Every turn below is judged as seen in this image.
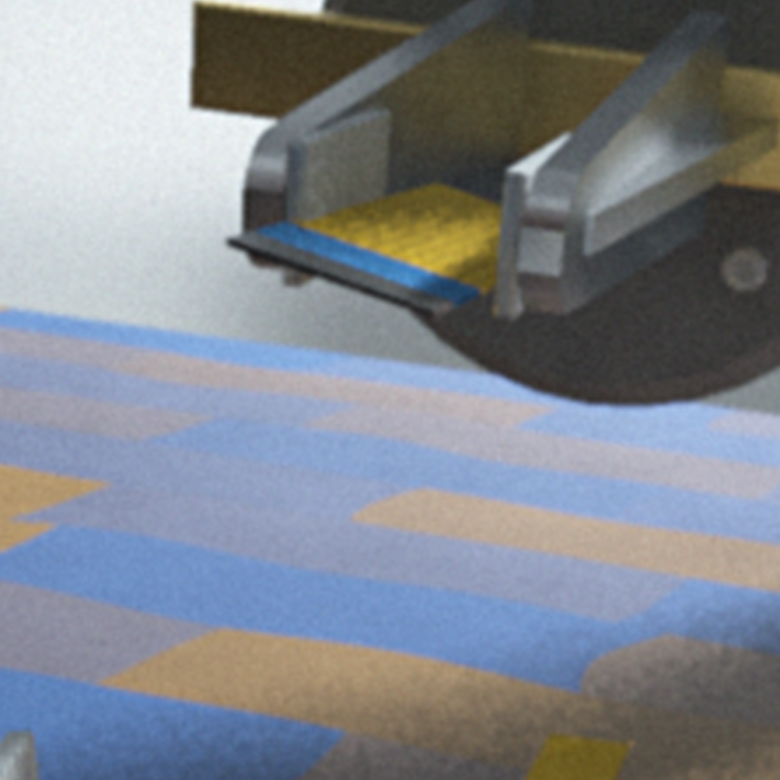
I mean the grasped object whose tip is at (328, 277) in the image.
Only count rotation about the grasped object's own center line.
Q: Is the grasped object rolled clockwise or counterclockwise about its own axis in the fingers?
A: Clockwise
